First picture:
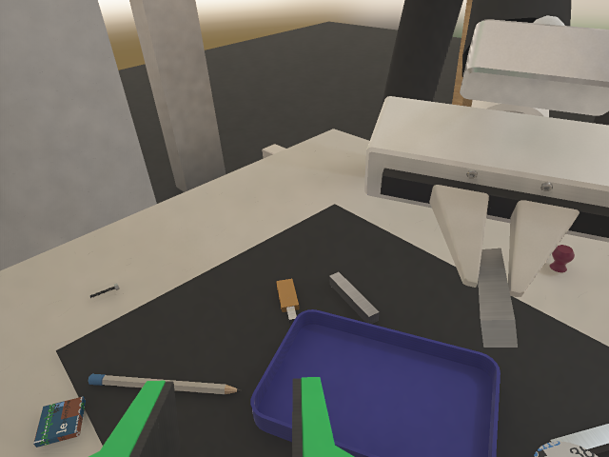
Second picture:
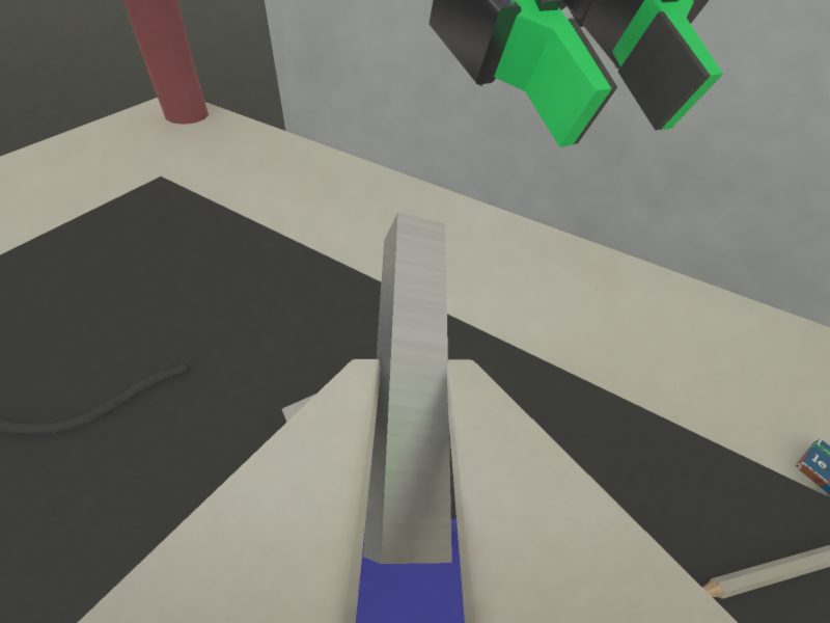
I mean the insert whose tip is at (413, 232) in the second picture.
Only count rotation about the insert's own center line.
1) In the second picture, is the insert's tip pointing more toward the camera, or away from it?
Away
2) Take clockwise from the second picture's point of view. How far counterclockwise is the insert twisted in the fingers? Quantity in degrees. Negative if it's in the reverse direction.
-20
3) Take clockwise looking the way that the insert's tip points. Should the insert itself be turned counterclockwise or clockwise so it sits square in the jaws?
Counterclockwise
